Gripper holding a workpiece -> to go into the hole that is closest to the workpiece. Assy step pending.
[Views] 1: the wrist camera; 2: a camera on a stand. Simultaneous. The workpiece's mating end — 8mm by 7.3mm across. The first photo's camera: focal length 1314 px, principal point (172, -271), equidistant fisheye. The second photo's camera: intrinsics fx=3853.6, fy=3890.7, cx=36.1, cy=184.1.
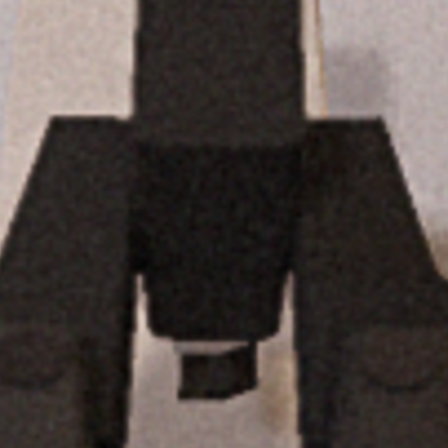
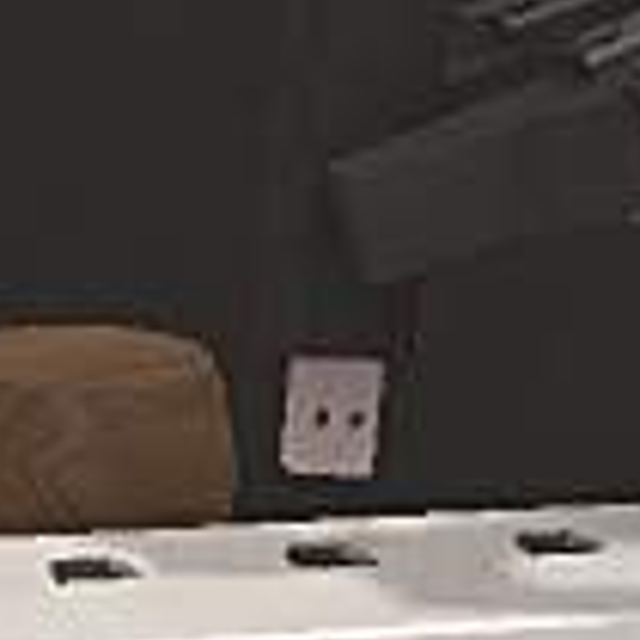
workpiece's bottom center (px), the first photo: (213, 314)
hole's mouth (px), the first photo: (218, 361)
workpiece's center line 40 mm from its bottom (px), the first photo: (217, 120)
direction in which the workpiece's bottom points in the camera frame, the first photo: [0.02, 0.71, 0.70]
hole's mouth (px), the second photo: (327, 555)
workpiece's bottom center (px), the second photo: (321, 466)
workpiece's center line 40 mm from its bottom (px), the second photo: (363, 67)
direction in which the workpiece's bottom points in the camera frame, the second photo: [-0.09, 0.98, 0.17]
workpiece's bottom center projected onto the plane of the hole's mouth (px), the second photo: (318, 558)
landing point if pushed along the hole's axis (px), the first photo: (212, 351)
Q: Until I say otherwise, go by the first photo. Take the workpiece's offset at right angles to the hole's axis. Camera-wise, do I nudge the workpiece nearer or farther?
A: nearer
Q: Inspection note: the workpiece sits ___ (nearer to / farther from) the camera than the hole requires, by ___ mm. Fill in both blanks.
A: Farther from, 1.1 mm
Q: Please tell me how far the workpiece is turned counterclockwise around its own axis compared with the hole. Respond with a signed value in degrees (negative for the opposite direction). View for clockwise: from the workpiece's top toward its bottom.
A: -1
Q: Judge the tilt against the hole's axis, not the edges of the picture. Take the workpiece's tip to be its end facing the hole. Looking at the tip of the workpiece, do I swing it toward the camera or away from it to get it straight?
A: Toward
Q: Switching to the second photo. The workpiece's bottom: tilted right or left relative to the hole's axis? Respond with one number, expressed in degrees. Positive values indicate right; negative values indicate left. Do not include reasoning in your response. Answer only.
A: -4
